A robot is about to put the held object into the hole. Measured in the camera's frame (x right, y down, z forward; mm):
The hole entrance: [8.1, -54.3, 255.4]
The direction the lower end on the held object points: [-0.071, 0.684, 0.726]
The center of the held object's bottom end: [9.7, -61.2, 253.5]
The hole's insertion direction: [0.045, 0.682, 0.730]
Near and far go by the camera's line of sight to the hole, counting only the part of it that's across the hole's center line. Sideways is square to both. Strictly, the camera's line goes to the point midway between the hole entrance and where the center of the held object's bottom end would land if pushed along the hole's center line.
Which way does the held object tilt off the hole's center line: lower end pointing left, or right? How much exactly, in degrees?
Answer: Left, 6.6 degrees

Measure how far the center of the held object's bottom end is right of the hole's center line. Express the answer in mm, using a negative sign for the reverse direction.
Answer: 1.9

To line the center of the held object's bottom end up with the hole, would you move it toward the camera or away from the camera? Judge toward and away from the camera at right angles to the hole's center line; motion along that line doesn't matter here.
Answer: Toward
